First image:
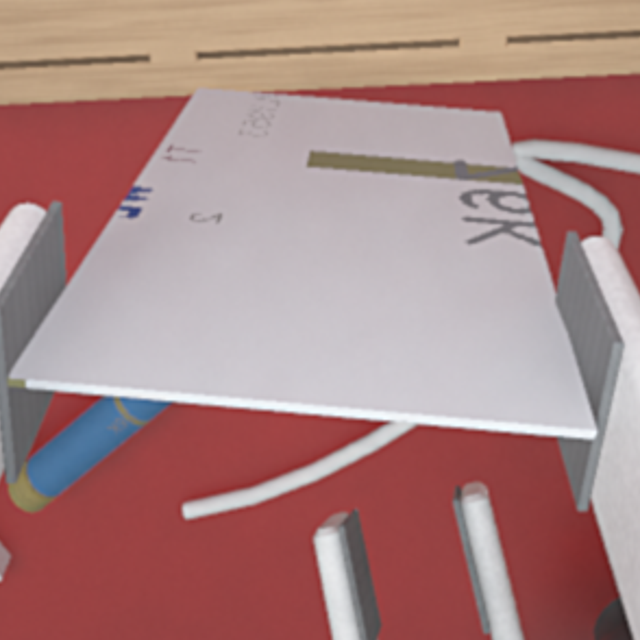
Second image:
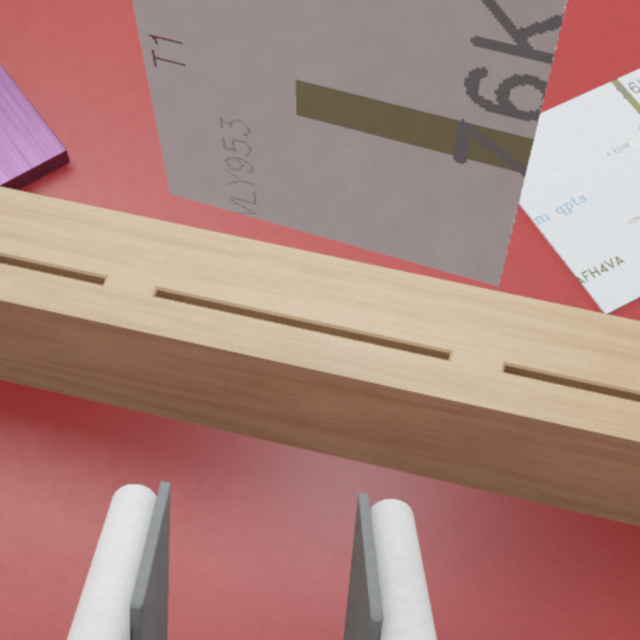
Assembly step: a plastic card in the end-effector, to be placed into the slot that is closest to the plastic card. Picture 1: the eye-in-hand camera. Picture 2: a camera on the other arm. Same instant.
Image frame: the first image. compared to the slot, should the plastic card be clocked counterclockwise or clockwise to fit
counterclockwise
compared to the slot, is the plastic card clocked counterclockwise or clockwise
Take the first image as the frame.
clockwise
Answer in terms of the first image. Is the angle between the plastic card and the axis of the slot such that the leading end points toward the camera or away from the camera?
Away
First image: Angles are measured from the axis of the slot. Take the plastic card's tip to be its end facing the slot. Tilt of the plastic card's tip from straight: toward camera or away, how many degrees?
Away, 4°
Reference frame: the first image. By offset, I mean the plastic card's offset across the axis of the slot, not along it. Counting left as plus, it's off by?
-4.3 mm
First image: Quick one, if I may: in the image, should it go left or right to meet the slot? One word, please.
left
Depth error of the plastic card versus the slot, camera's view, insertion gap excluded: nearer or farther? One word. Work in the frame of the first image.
nearer
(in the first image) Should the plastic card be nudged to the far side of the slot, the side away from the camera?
Yes
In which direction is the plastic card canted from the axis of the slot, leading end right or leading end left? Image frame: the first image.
Right
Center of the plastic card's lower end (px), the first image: (348, 102)
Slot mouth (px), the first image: (327, 50)
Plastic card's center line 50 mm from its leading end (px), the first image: (328, 229)
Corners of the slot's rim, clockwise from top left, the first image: (200, 53), (455, 40), (455, 47), (200, 60)
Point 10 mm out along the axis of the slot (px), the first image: (326, 67)
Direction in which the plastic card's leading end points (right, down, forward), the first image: [0.05, -0.32, 0.95]
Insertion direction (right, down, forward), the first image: [0.00, -0.39, 0.92]
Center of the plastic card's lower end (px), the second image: (329, 237)
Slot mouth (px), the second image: (300, 323)
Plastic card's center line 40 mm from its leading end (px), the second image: (330, 33)
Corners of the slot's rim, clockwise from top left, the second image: (161, 289), (446, 351), (444, 358), (158, 296)
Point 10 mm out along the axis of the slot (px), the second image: (301, 295)
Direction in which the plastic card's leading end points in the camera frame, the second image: [0.02, 0.53, 0.85]
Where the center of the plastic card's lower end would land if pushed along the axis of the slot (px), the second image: (324, 326)
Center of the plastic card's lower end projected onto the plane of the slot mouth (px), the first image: (348, 47)
